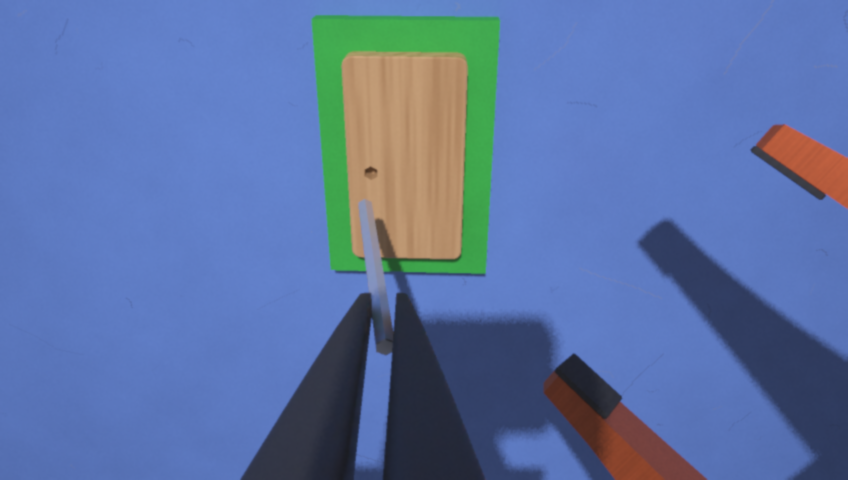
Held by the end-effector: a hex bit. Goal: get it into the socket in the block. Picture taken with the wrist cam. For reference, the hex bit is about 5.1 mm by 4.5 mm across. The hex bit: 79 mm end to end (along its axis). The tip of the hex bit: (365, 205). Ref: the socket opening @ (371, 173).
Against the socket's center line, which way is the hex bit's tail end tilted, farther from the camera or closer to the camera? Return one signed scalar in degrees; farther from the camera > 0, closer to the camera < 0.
-3
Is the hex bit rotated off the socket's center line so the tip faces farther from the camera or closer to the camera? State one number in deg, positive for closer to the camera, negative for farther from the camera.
-3
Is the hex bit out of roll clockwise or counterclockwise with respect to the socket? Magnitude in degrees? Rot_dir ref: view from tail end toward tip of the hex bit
0 degrees
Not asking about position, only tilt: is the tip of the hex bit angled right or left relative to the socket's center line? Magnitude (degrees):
left, 10 degrees
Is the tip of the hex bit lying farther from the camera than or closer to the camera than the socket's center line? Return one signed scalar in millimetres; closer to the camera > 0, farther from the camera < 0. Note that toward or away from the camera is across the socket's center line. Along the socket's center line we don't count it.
-1
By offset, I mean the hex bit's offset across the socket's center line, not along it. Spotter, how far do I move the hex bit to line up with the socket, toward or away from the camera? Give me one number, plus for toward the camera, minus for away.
+1 mm
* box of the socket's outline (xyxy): [364, 166, 377, 179]
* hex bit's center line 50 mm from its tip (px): (376, 282)
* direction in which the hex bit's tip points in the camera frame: [-0.14, -0.47, 0.87]
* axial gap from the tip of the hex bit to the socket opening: 25 mm
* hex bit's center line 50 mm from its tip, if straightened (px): (343, 283)
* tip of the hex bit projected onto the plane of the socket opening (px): (373, 176)
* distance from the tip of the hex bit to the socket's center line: 2 mm
